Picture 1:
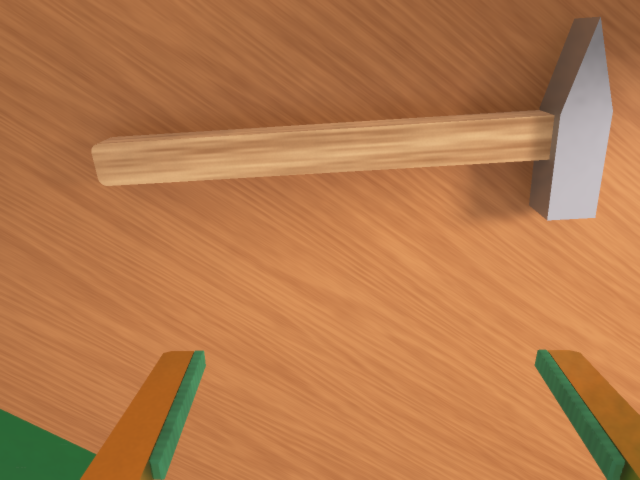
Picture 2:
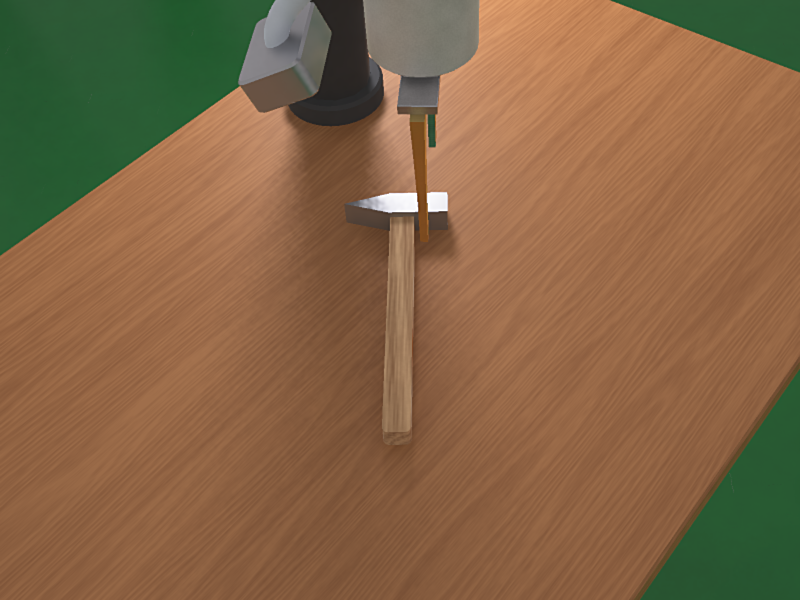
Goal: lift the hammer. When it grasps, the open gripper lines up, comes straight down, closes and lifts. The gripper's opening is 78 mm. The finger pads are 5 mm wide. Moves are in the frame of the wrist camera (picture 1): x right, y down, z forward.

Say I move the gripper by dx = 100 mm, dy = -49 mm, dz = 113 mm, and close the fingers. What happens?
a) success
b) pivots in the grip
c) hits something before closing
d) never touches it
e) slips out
a

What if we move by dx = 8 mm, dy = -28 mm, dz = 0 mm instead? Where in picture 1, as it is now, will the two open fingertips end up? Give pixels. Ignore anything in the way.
[240, 240] and [570, 238]

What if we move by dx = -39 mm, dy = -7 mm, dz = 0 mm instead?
[41, 326] and [369, 325]
